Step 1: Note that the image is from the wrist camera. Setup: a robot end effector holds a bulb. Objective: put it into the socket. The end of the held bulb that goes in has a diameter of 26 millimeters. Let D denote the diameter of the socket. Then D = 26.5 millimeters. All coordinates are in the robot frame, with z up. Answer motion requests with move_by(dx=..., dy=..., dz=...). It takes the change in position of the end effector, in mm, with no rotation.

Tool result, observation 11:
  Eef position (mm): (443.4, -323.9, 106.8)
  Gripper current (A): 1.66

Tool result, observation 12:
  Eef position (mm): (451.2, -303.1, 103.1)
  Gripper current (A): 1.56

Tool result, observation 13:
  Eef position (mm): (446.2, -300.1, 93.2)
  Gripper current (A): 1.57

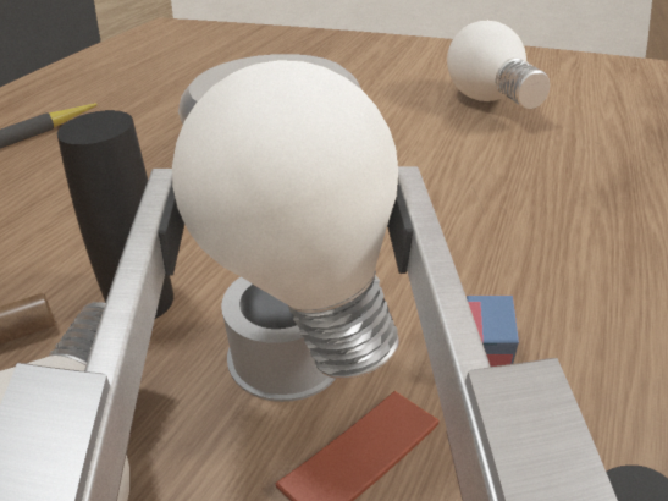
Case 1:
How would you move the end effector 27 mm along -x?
move_by(dx=-27.0, dy=0.0, dz=0.0)
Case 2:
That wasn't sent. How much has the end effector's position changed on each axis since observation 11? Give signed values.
(2.8, 23.8, -13.6)
